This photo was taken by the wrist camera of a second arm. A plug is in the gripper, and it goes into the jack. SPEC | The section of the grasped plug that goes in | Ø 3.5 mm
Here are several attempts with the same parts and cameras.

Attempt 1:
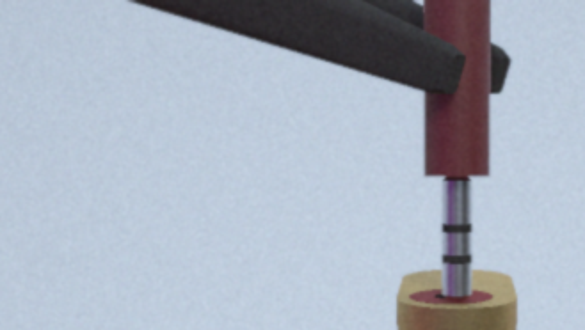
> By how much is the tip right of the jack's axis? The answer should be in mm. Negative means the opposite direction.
+0.7

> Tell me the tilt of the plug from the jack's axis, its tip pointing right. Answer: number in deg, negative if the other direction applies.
0

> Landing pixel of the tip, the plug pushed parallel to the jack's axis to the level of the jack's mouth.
(456, 300)

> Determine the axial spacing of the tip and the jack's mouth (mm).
0.2 mm

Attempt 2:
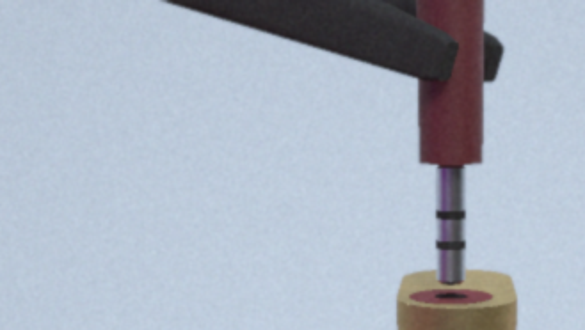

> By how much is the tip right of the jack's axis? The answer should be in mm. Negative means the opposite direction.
0.0

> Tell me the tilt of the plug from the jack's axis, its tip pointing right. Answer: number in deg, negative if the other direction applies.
0

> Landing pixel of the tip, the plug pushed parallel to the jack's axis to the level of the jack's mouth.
(451, 296)

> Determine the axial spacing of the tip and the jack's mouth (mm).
1.6 mm

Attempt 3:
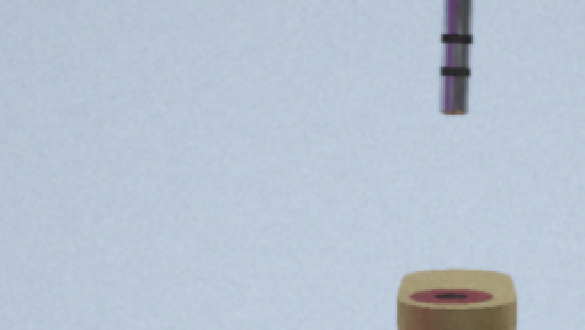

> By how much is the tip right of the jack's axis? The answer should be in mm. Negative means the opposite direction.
+0.3

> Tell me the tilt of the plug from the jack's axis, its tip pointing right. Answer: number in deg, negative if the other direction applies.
-3

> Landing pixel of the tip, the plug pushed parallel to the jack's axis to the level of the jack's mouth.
(453, 294)

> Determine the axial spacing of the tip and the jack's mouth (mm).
20.9 mm

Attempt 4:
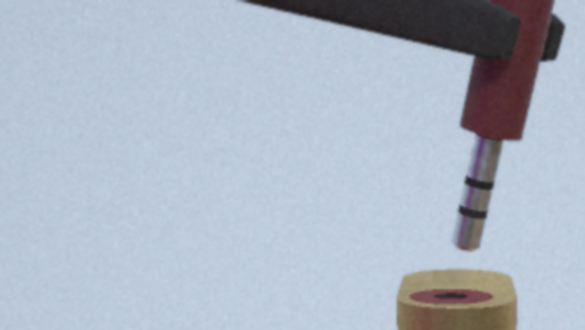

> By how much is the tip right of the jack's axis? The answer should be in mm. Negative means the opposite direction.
+1.6

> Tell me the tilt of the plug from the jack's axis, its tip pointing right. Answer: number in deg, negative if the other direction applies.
-12

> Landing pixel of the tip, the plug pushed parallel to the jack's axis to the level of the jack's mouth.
(464, 292)

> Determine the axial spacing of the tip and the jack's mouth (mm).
5.4 mm

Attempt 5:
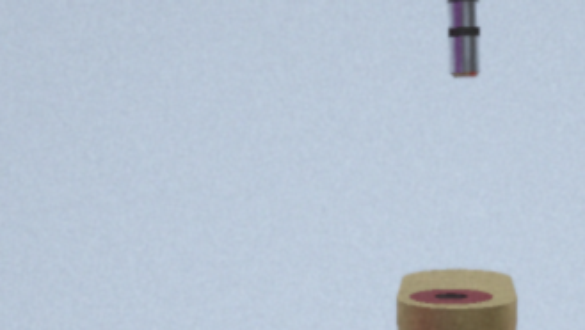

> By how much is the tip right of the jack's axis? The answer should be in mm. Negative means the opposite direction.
+1.6

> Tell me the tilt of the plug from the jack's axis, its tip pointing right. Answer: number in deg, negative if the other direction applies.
+2

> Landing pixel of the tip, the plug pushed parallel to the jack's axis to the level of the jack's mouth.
(464, 298)

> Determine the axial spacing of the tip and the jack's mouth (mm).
24.9 mm

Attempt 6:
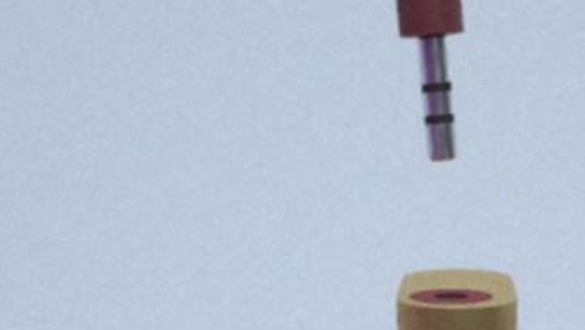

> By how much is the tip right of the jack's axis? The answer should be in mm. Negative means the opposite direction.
-0.9

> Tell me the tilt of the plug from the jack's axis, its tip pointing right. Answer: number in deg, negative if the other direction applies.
+5

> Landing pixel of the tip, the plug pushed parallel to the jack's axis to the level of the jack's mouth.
(443, 292)

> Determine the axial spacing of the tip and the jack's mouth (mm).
15.7 mm

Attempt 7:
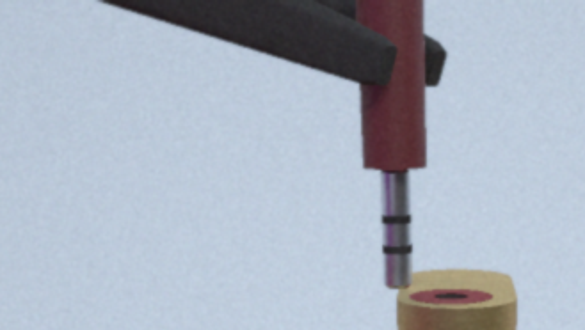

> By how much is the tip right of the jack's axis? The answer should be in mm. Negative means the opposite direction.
-6.3

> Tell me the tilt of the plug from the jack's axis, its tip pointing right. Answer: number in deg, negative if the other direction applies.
+1

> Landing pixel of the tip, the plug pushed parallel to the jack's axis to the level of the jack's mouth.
(398, 296)

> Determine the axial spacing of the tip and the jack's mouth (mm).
1.1 mm

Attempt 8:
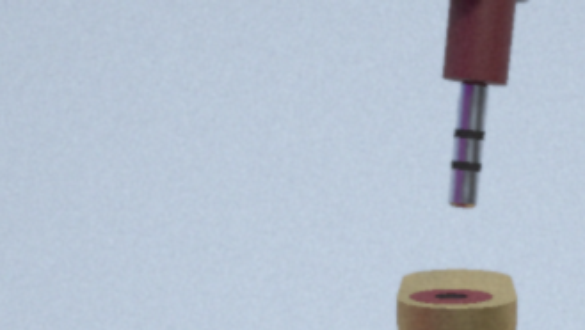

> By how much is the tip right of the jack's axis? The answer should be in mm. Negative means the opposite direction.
+1.3

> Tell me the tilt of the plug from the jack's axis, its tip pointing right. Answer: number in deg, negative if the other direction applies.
-6

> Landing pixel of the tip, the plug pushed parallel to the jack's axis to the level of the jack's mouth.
(461, 297)

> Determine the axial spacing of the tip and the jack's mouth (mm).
10.6 mm
